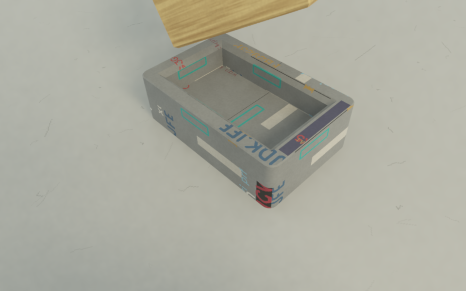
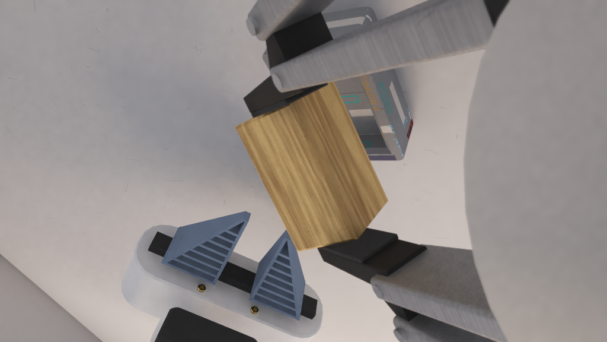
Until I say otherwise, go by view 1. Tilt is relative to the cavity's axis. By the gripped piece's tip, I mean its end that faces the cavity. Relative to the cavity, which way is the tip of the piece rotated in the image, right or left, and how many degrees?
Right, 20 degrees
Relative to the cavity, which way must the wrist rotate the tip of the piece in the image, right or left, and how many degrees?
Left, 20 degrees
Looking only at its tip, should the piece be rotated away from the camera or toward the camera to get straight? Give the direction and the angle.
Away from the camera, 21°
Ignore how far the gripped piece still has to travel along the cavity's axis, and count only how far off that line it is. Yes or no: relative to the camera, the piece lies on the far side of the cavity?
Yes
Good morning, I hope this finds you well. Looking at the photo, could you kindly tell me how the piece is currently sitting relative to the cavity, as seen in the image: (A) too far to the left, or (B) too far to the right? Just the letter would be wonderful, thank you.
B
